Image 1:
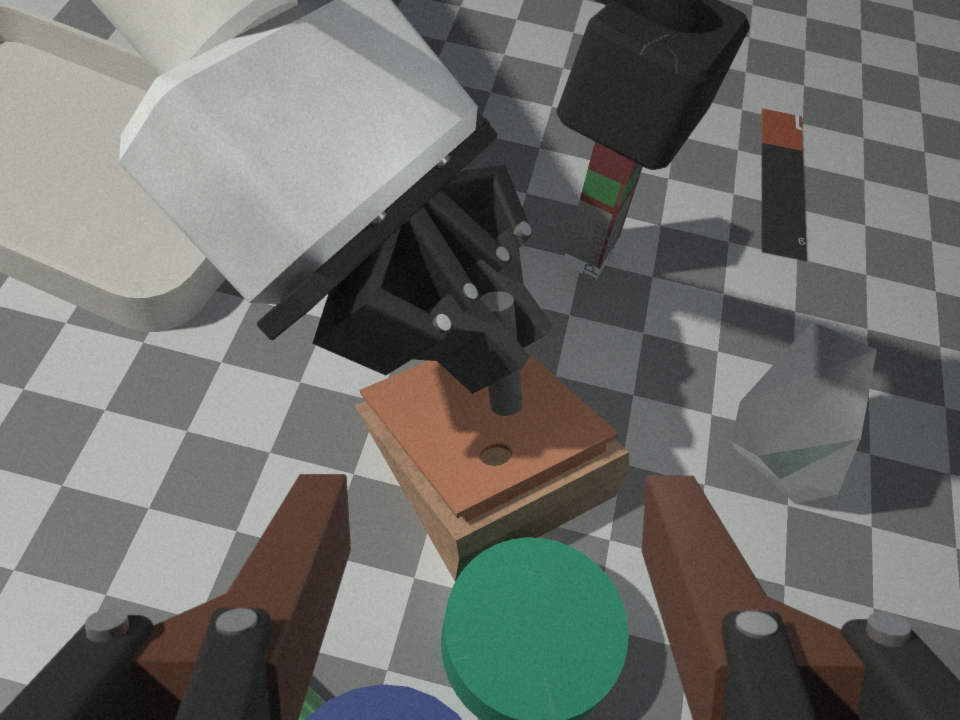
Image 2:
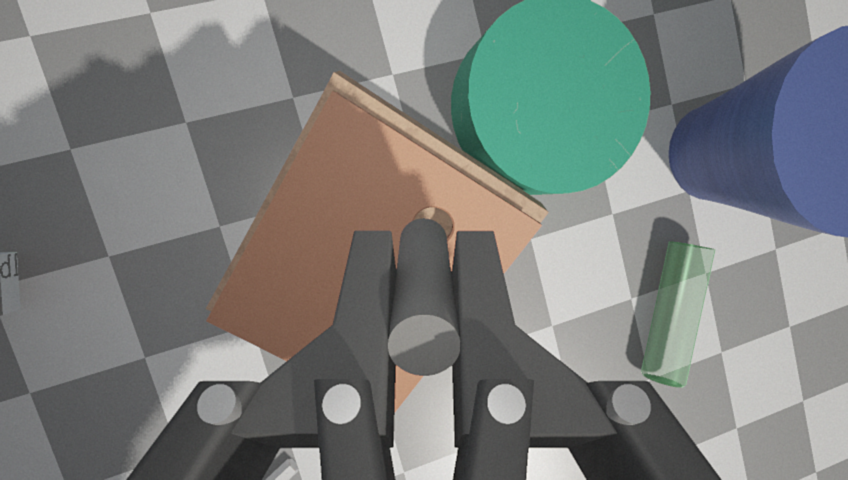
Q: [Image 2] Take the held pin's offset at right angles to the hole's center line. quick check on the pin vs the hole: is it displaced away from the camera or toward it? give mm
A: toward the camera, 4.6 mm
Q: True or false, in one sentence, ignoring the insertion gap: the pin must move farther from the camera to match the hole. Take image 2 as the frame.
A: True, it must move farther from the camera.
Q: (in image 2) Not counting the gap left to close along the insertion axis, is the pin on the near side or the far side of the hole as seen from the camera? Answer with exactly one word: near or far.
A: near
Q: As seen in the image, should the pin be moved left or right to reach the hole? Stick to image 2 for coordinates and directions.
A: Right
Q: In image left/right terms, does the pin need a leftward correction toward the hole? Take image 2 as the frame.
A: No
